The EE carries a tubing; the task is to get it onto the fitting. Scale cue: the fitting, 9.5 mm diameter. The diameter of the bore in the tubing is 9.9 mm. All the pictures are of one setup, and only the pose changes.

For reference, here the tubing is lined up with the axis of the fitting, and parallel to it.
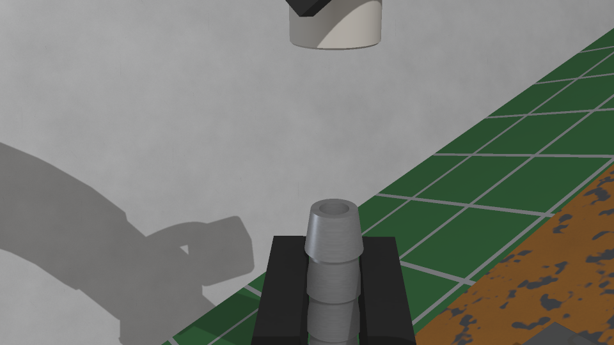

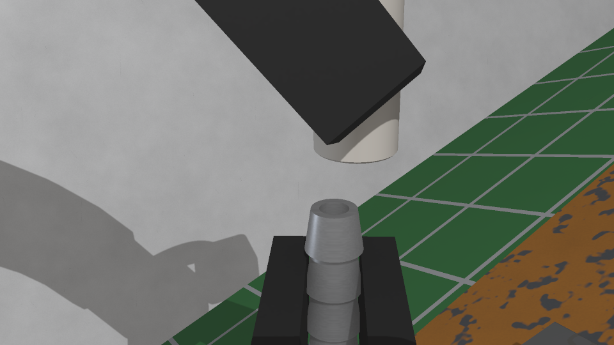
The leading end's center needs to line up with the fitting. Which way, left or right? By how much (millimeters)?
left, 3.2 mm
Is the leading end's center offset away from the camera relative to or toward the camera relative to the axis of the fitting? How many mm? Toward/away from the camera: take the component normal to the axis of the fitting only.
away, 1.8 mm
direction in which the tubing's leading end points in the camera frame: [0.01, 0.93, 0.37]

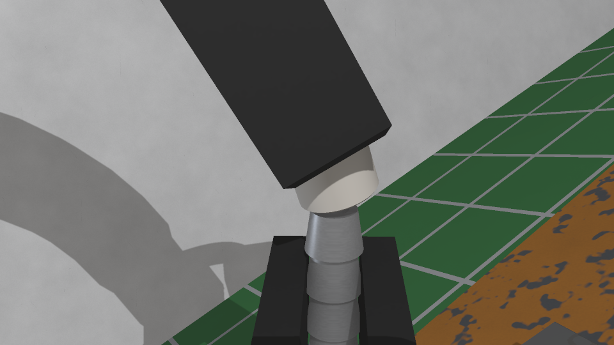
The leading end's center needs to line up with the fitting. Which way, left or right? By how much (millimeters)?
left, 0.8 mm
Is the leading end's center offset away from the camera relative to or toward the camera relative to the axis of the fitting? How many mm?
away, 1.4 mm
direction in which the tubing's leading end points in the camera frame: [0.29, 0.87, 0.40]

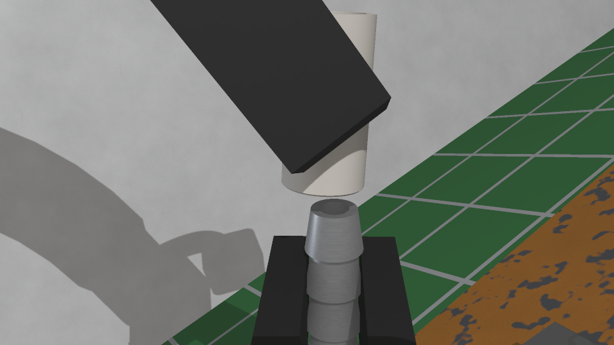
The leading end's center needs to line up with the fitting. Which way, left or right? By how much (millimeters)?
right, 1.8 mm
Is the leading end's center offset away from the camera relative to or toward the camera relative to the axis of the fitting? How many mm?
away, 0.9 mm
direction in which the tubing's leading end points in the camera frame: [-0.05, 0.96, 0.28]

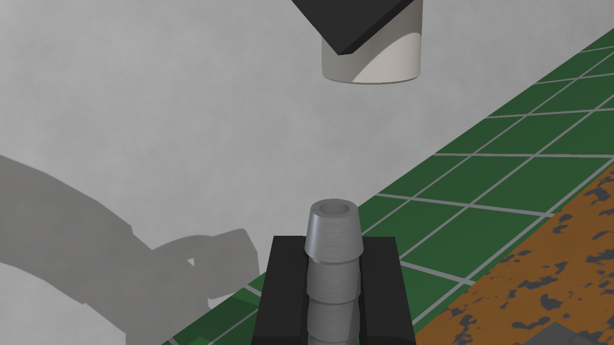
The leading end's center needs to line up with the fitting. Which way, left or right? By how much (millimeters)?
left, 4.9 mm
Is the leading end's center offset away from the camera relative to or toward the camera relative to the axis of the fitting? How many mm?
toward, 7.1 mm
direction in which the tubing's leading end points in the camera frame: [0.02, 0.94, 0.33]

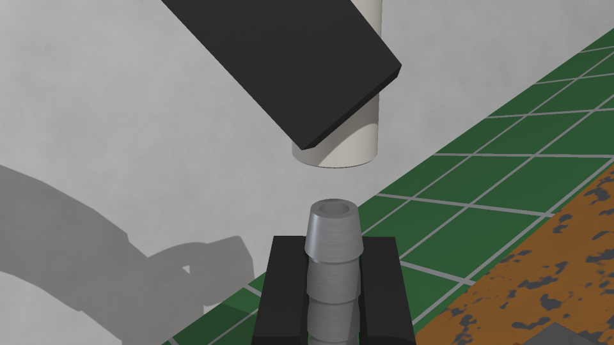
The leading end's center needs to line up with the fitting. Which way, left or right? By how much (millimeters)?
0.0 mm
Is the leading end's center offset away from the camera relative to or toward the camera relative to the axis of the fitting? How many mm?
0.0 mm
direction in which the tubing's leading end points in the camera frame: [0.01, 0.93, 0.37]

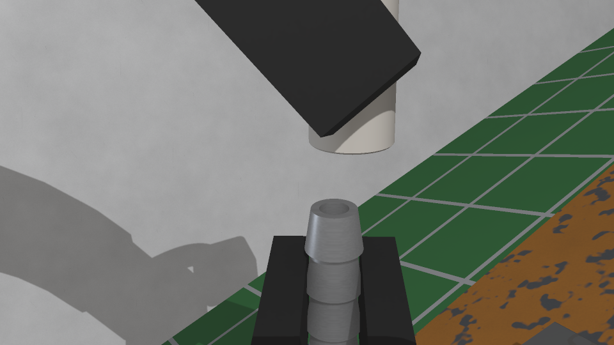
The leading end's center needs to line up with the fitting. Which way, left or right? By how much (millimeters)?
left, 2.5 mm
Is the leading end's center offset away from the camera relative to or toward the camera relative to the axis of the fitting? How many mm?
away, 0.6 mm
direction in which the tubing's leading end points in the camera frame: [0.01, 0.94, 0.33]

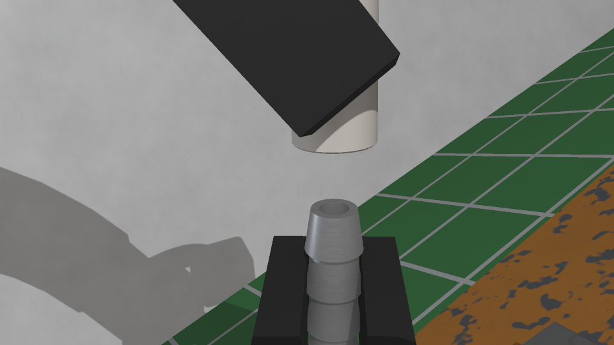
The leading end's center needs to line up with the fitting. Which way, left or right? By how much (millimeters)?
0.0 mm
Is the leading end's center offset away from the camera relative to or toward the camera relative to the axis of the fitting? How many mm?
0.0 mm
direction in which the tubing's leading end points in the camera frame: [0.03, 0.95, 0.31]
